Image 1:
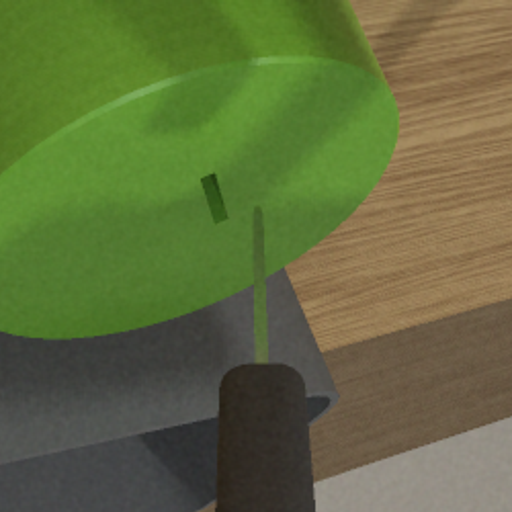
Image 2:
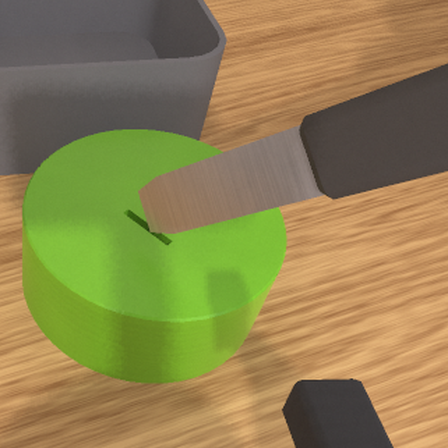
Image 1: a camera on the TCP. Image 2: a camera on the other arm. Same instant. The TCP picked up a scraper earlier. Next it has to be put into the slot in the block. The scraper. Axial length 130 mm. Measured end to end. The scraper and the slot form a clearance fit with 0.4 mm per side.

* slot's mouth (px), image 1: (214, 199)
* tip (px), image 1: (258, 241)
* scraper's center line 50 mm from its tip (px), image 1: (263, 420)
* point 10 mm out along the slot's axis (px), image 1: (237, 253)
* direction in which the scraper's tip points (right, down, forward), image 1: [-0.01, -0.65, 0.76]
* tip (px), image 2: (144, 211)
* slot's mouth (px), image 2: (147, 226)
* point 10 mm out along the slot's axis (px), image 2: (152, 203)
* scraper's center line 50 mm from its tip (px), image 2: (315, 159)
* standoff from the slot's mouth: 9.8 mm
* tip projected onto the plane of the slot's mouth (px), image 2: (140, 234)
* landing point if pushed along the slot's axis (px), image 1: (236, 189)
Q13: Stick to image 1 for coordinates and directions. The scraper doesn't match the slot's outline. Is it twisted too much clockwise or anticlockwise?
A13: clockwise
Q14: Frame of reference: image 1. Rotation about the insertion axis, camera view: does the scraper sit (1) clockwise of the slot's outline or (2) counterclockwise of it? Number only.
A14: 1
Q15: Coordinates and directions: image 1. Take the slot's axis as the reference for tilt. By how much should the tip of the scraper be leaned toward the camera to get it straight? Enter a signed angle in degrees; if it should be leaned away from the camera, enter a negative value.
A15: 43.0°
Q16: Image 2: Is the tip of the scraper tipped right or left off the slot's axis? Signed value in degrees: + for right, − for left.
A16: -42.3
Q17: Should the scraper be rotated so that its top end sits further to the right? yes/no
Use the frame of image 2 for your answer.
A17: no
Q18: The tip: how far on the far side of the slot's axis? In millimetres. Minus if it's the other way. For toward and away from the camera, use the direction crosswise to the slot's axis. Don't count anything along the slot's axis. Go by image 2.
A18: -3.6
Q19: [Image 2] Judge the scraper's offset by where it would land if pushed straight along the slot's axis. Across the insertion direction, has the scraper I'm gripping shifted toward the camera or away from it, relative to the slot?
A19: It has shifted toward the camera.
